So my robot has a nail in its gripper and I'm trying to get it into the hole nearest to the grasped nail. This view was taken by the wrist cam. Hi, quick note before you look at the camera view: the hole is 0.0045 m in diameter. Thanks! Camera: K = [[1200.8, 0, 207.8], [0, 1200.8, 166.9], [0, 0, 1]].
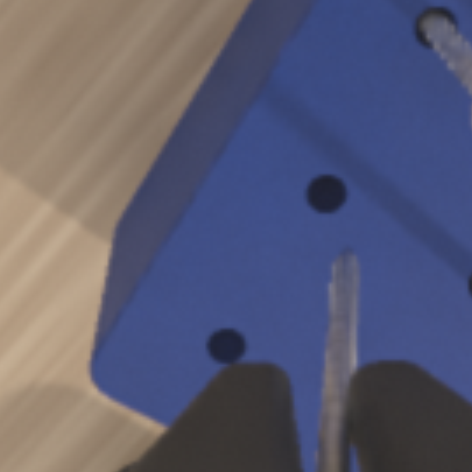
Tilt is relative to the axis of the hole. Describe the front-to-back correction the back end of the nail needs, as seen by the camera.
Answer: Leaning toward the camera
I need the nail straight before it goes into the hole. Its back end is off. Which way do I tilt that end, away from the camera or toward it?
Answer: Toward the camera.
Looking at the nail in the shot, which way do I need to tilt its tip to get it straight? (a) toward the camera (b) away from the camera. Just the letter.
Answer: b
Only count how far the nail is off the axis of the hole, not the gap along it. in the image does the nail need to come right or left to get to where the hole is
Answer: left
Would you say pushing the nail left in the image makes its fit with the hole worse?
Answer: No
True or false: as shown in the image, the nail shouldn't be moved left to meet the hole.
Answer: False
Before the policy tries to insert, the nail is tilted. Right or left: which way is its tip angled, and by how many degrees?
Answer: Right, 10 degrees
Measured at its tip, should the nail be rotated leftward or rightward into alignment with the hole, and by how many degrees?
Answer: Leftward, 10°
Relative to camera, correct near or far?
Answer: Near
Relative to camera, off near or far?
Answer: Far
